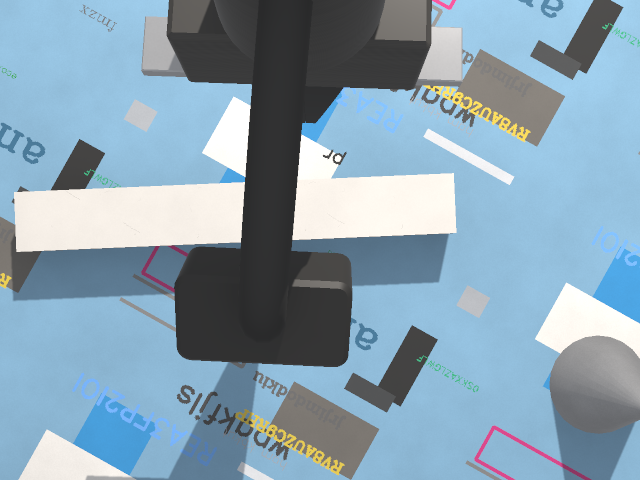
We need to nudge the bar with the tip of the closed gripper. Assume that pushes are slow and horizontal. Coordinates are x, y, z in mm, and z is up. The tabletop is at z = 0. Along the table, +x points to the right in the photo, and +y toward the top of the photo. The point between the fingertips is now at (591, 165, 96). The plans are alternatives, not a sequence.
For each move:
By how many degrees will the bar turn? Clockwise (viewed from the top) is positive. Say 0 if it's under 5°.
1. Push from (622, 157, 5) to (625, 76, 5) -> 25
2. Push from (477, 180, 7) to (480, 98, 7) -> -16
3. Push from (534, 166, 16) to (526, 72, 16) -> -26
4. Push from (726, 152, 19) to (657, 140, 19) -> 0
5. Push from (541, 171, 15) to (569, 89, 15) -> 17
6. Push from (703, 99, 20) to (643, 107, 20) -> 0
